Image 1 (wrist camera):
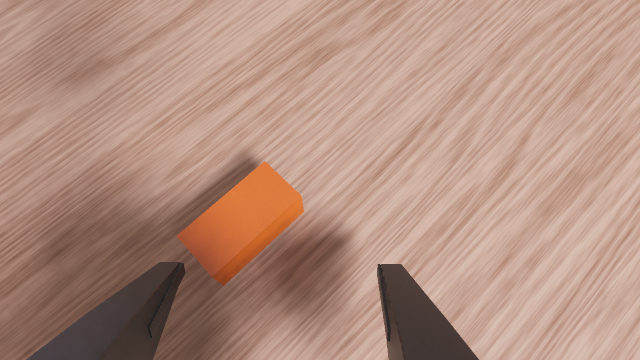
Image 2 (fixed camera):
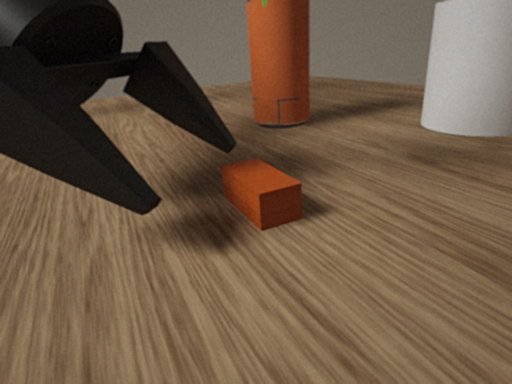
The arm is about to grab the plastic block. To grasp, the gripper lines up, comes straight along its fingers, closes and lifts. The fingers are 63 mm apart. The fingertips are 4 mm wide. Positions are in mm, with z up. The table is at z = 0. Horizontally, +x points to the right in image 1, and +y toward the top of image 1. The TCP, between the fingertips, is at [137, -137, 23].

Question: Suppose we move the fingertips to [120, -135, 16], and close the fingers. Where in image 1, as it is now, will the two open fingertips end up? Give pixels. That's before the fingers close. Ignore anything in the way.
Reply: [141, 266] and [323, 268]

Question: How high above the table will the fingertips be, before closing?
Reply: 16 mm

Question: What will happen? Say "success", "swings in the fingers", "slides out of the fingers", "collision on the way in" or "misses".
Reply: slides out of the fingers

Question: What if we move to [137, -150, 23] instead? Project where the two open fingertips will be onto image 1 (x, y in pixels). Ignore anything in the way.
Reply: [179, 306] and [379, 308]
